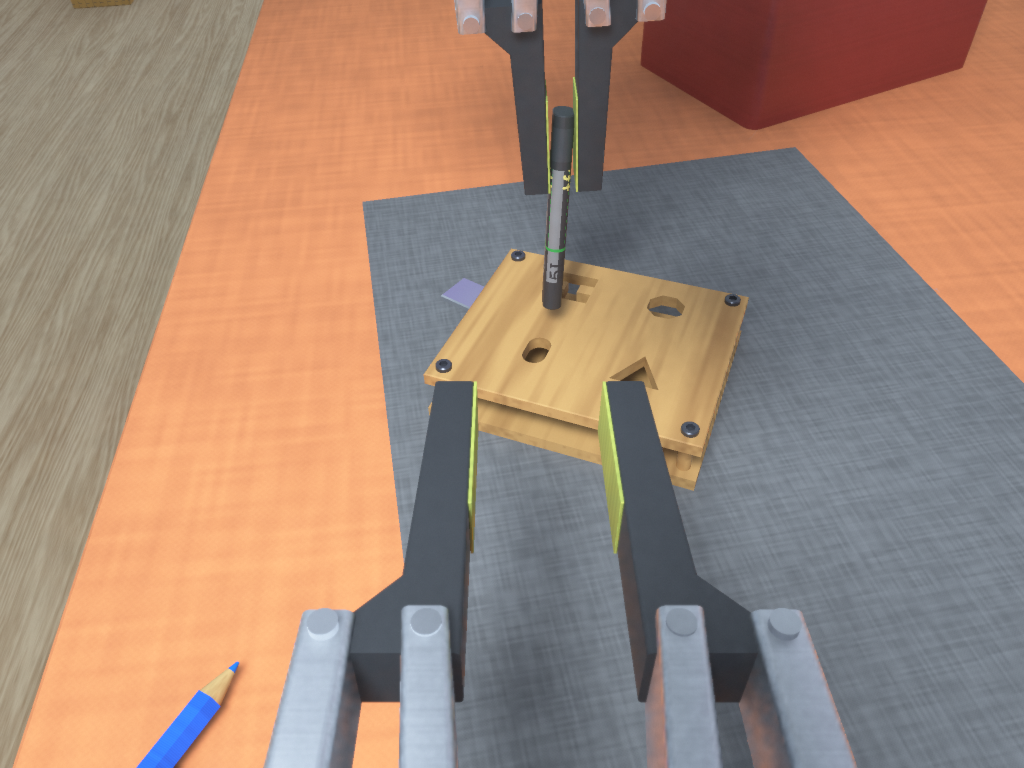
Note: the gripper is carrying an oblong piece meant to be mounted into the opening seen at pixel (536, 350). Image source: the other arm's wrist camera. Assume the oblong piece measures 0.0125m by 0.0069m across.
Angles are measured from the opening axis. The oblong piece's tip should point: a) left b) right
b
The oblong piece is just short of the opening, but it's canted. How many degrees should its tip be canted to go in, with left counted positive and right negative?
-3°
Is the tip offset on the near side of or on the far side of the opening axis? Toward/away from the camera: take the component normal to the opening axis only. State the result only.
far side
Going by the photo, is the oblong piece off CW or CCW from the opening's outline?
It's off 23° CCW.
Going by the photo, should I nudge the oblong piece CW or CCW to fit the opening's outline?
Nudge it 23° CW.
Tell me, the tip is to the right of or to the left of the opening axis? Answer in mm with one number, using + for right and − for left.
5
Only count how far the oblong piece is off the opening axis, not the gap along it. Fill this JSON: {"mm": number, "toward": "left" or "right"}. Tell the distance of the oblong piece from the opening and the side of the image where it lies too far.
{"mm": 5, "toward": "right"}
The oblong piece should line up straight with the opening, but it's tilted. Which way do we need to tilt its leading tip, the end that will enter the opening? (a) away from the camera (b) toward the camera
a
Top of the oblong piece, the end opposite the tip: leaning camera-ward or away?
Away
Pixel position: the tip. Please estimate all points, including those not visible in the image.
(551, 302)
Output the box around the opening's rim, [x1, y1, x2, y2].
[522, 337, 551, 362]
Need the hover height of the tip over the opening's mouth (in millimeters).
9 mm
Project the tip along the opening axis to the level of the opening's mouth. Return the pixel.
(551, 321)
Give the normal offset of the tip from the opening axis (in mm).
17 mm
